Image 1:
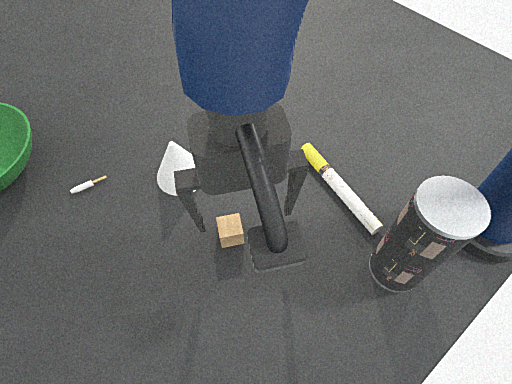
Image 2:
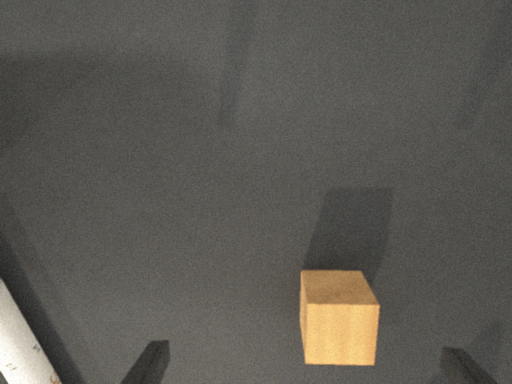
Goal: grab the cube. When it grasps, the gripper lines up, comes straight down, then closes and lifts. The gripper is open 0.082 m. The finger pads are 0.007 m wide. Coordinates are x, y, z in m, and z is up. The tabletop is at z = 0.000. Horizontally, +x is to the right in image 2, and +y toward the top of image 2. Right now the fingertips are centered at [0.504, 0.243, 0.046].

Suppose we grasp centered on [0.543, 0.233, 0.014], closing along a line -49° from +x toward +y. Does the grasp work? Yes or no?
No
